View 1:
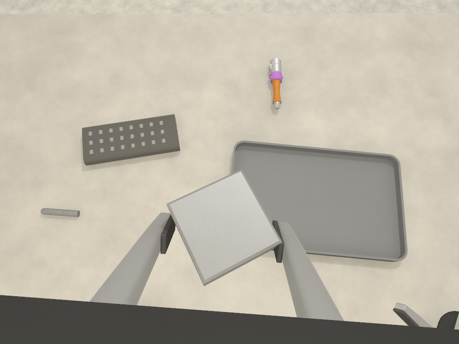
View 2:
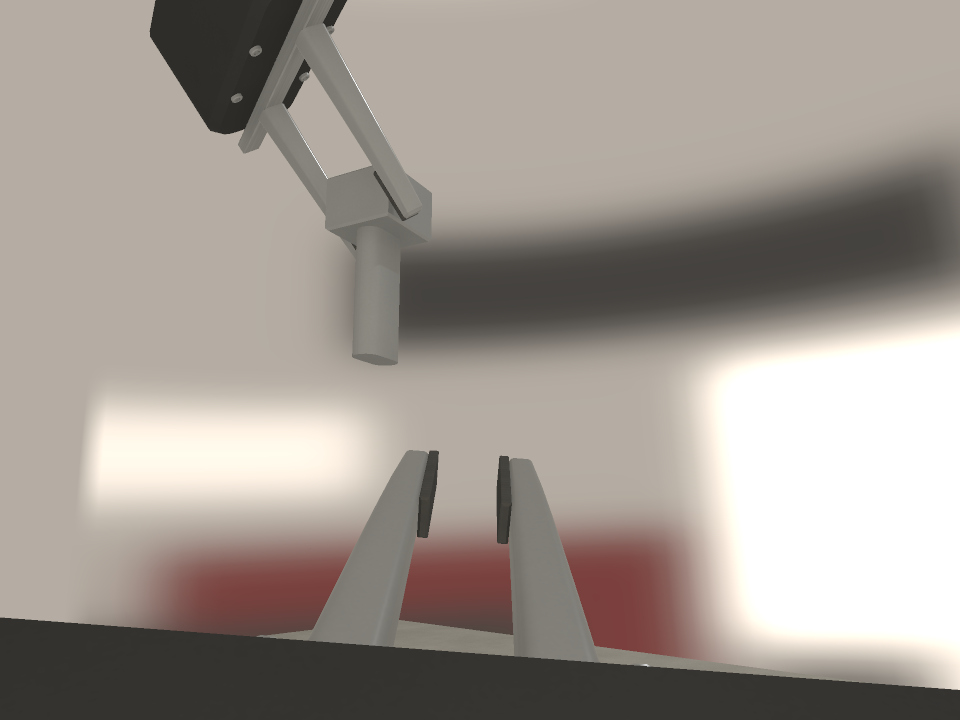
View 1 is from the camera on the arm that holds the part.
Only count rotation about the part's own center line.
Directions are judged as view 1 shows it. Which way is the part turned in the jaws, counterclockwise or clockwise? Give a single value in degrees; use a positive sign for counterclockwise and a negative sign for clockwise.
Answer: 31
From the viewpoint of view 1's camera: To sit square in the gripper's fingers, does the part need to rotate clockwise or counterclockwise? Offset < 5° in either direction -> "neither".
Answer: clockwise
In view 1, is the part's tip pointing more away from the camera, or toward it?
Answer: away
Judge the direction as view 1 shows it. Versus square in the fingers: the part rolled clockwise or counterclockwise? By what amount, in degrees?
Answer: counterclockwise, 31°
